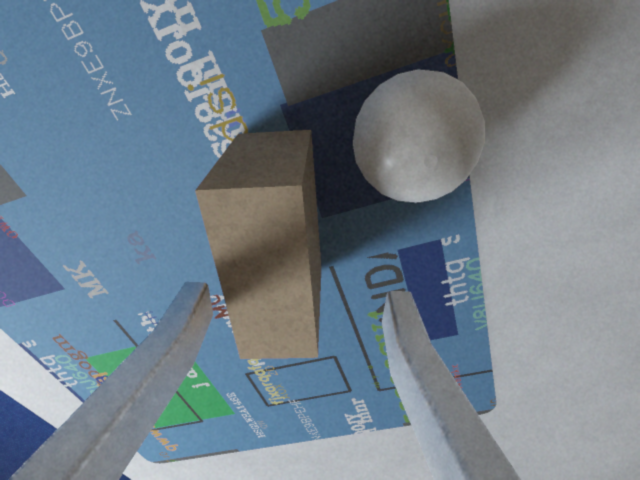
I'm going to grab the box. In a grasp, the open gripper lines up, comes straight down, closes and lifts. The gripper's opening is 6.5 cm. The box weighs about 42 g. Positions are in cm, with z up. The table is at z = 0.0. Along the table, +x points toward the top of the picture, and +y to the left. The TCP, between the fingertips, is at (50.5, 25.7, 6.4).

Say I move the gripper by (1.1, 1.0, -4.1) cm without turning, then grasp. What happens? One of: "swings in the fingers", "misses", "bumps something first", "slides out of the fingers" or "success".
success

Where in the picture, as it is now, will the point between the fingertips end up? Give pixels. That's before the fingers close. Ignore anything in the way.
(282, 223)

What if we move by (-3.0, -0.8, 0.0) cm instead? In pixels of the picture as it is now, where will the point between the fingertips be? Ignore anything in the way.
(318, 358)

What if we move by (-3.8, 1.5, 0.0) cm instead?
(266, 369)
